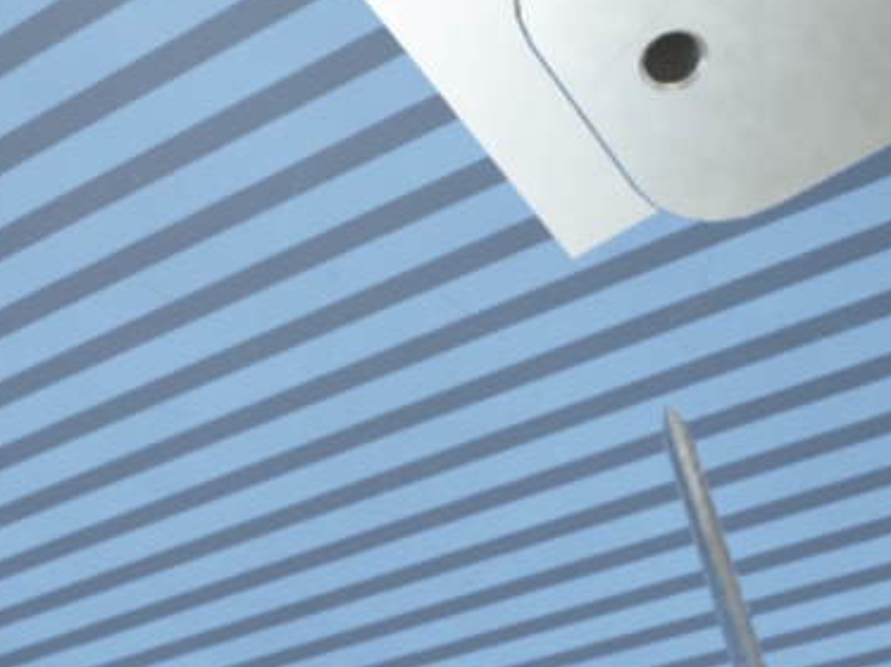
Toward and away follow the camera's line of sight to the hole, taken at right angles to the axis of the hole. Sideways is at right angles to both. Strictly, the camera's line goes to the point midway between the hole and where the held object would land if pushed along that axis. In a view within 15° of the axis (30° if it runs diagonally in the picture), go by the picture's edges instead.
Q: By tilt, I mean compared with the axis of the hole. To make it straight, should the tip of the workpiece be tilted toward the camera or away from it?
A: The tip should be tilted 4° away from the camera.
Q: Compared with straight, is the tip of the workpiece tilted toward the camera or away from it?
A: The tip is tilted 4° toward the camera.
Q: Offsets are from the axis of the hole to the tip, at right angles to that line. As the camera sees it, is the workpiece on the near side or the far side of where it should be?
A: the far side
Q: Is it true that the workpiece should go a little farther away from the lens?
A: No
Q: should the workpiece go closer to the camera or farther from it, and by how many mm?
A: closer to the camera, 26 mm
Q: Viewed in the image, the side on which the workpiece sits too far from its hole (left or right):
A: Left
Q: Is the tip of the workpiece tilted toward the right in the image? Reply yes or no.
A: no
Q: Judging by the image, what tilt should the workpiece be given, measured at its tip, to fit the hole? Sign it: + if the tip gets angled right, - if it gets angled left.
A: 4°
